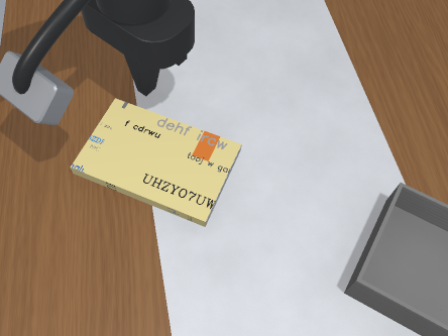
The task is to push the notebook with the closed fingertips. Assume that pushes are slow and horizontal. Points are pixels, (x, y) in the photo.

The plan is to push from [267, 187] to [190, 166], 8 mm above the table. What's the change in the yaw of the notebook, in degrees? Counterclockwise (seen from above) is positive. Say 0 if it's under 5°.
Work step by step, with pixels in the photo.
In the photo, it goes mostly left.
The center of mass is at [157, 158].
The push's line passes through the center of mass.
Pushing left, through the center of mass, slides it with almost no turn.
Answer: 0
